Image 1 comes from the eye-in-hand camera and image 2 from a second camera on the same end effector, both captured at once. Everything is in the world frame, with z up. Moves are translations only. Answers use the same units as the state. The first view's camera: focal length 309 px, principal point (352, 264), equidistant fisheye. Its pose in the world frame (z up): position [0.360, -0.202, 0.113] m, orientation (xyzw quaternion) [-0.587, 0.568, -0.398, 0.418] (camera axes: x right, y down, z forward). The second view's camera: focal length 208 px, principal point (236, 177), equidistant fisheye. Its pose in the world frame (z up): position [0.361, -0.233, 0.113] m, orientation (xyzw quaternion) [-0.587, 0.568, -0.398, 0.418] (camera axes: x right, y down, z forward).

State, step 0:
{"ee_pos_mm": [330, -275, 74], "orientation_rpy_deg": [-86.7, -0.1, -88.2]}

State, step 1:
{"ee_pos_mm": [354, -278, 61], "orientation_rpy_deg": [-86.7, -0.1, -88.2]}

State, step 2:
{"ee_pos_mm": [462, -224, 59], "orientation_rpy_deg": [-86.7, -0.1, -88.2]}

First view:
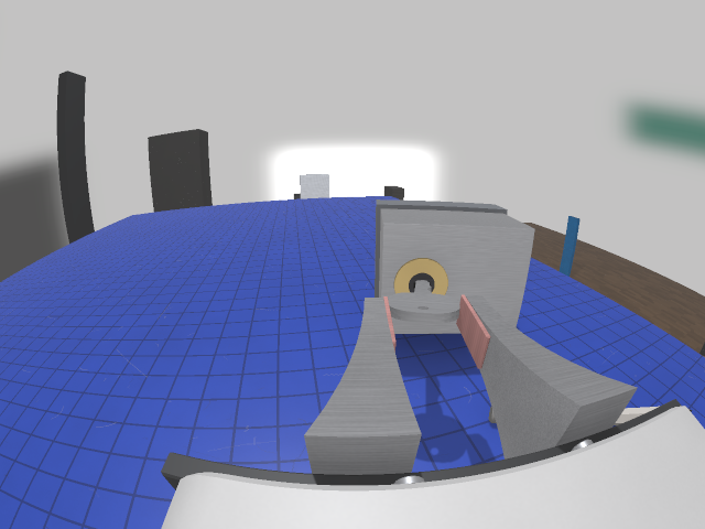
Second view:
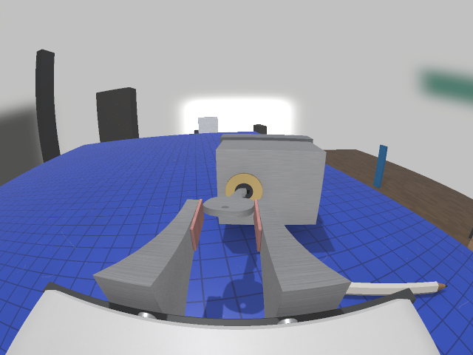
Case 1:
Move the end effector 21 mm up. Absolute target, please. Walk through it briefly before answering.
Now at [462, -224, 59]
Move by [0, 0, 21]
x: 462 + 0 = 462
y: -224 + 0 = -224
z: 59 + 21 = 80
Answer: [462, -224, 80]

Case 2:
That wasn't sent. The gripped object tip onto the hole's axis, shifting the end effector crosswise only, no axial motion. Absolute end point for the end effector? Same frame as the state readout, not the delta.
[462, -223, 56]
